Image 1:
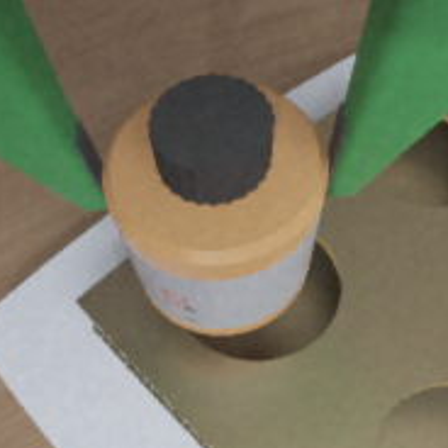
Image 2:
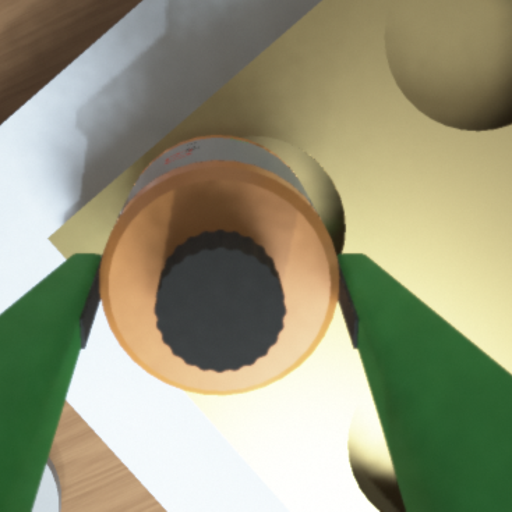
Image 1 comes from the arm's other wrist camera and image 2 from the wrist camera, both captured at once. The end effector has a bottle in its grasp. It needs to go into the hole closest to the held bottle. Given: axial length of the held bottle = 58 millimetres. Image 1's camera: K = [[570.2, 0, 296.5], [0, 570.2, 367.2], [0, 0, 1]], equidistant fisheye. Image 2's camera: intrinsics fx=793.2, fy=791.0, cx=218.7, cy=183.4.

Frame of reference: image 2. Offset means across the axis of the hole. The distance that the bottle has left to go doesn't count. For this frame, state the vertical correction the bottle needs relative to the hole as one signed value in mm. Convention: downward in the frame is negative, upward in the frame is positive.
-2.4 mm
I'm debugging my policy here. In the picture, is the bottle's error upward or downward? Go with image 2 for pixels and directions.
Upward
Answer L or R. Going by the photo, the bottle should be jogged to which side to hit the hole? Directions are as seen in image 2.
R
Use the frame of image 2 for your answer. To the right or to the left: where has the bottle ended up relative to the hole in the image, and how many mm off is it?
To the left, 8.9 mm
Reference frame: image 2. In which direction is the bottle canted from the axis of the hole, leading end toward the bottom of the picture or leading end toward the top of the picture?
up
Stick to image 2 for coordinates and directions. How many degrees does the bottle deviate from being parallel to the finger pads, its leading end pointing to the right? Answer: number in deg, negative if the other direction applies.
0
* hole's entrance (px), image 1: (257, 281)
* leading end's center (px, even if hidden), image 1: (223, 256)
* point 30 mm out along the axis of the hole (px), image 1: (257, 220)
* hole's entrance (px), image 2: (252, 229)
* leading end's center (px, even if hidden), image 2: (217, 225)
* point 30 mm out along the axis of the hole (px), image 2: (259, 248)
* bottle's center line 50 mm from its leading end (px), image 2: (219, 294)
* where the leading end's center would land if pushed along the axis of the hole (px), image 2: (217, 220)
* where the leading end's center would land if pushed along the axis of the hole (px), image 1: (225, 275)
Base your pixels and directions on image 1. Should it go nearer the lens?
Yes
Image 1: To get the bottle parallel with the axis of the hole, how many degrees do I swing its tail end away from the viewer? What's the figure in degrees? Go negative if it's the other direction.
7
